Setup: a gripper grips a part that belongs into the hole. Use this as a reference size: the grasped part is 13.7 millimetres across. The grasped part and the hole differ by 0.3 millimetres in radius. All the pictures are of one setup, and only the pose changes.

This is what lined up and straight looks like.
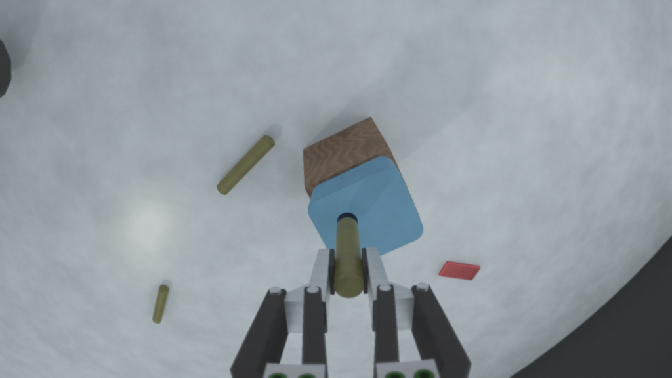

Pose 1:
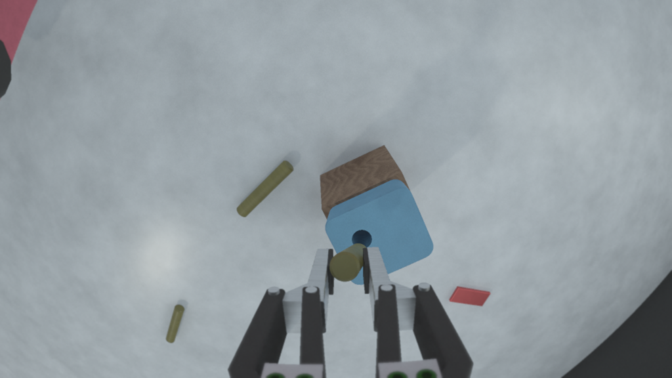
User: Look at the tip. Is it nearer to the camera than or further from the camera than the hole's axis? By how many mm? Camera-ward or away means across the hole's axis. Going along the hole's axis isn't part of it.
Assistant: further, 3 mm

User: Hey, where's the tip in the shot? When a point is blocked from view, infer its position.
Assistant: (358, 253)

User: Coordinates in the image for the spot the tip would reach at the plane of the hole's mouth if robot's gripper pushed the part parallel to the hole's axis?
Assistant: (358, 243)

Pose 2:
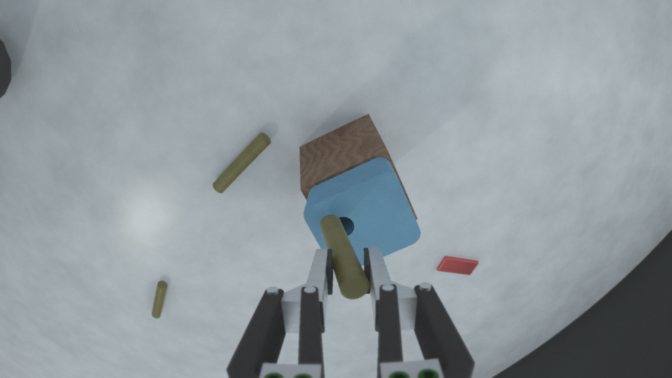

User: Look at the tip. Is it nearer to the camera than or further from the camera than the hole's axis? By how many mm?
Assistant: nearer, 4 mm

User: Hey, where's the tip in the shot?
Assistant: (330, 223)

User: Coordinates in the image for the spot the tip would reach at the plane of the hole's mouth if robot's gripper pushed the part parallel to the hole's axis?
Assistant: (330, 220)

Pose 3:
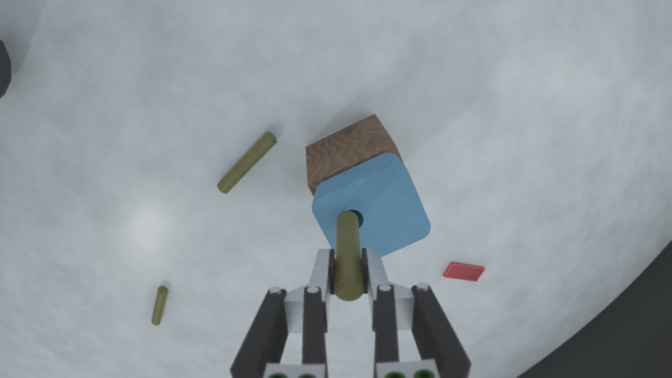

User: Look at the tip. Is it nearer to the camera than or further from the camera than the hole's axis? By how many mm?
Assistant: nearer, 1 mm

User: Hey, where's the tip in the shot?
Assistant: (347, 219)

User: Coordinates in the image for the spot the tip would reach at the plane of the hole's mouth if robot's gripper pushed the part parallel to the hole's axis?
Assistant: (347, 219)

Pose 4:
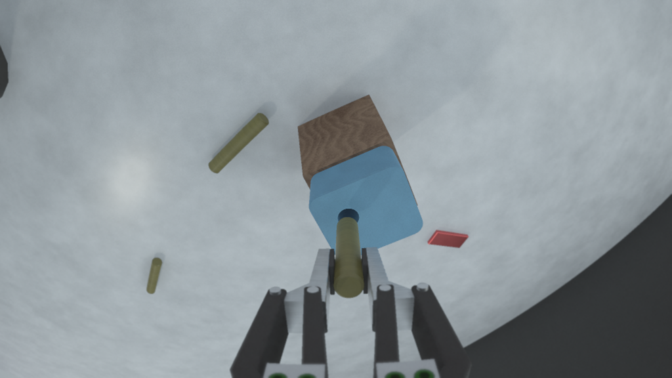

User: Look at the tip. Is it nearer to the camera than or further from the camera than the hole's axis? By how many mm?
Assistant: further, 1 mm

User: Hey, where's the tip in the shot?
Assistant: (347, 226)

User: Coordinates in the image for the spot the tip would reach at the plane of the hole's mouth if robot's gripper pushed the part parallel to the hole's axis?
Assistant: (346, 219)

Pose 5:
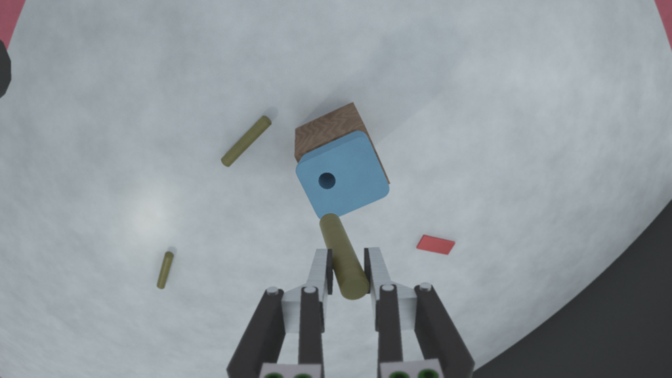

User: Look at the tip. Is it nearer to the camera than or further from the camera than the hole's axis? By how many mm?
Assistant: further, 8 mm

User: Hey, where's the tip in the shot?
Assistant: (329, 222)

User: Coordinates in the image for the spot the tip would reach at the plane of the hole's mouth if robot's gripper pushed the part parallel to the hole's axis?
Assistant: (332, 191)

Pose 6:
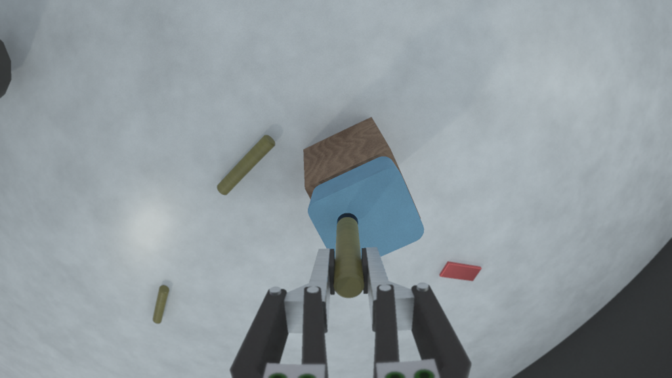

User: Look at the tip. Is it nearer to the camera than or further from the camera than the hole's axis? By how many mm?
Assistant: 0 mm

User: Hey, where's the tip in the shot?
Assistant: (347, 226)

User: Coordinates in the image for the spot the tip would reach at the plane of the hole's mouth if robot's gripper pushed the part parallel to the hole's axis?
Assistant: (347, 222)

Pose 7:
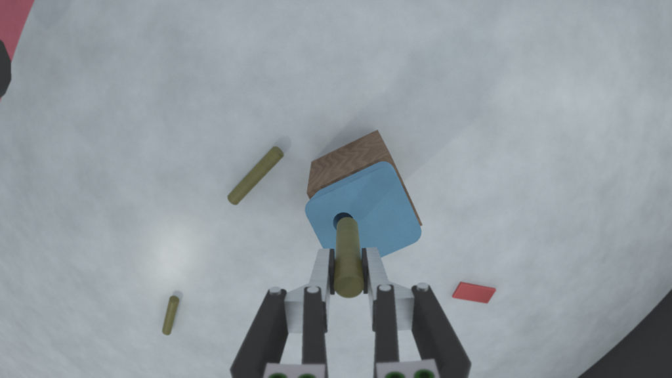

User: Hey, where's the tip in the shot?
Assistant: (347, 226)

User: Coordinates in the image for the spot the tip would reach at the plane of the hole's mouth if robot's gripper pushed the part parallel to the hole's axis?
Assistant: (348, 223)
